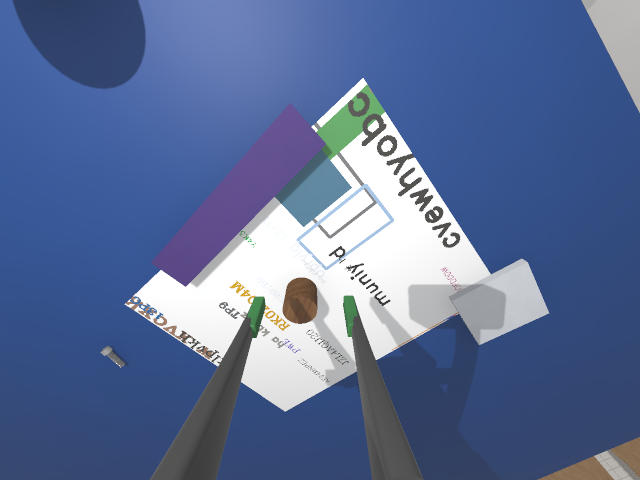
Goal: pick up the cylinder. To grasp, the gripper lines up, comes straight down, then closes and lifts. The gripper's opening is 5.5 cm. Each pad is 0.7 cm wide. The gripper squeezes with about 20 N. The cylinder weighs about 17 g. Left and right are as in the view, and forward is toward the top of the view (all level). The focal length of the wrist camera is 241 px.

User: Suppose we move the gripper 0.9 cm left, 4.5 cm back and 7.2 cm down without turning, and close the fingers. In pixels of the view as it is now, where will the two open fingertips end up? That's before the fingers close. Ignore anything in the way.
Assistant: (274, 292) and (326, 291)

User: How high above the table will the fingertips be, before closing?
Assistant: 0.7 cm

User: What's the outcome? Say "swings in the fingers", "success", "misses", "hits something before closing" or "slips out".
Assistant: success

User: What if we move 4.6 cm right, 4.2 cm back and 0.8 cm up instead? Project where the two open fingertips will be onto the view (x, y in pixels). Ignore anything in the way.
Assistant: (329, 354) and (403, 353)

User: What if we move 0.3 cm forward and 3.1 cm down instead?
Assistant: (272, 274) and (339, 273)
